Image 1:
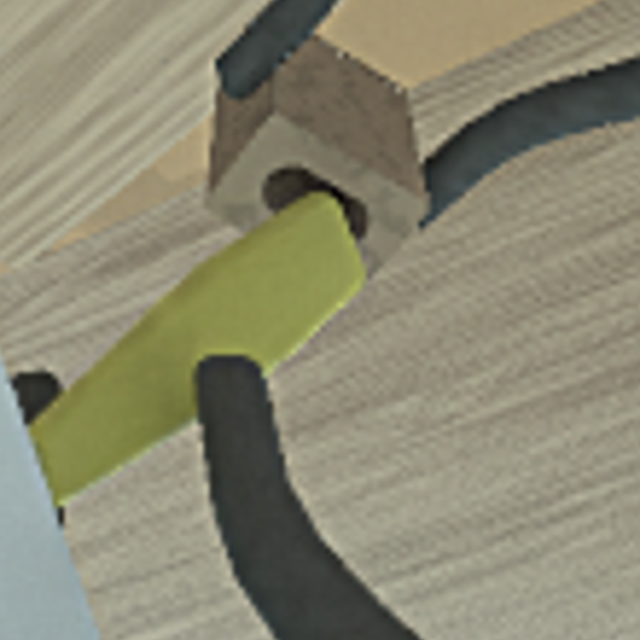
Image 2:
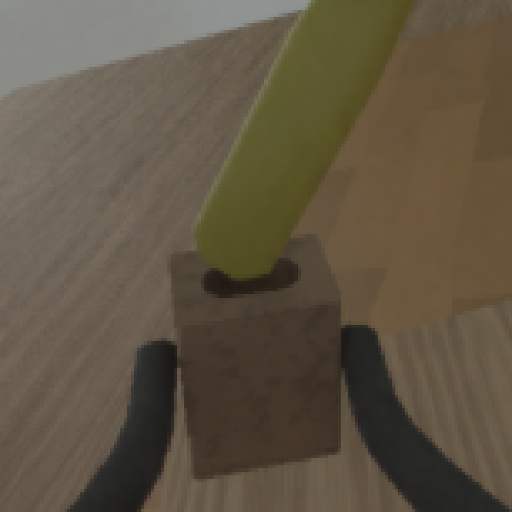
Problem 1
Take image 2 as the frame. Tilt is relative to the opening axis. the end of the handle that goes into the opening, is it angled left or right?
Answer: left
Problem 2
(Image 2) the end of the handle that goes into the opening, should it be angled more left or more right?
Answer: right
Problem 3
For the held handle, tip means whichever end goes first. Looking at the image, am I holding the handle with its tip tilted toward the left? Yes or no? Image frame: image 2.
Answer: Yes
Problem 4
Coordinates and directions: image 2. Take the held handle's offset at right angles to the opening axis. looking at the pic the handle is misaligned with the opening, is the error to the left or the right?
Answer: to the left
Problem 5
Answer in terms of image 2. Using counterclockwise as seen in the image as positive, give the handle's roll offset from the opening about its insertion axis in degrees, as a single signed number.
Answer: -30
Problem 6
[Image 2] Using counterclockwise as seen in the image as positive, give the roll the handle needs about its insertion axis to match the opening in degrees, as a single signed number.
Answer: 30
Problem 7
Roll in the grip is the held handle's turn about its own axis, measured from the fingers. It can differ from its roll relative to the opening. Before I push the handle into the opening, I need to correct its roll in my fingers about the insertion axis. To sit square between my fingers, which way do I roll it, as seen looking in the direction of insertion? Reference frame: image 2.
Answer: Clockwise
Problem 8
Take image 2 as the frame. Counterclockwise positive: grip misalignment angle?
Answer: +19°
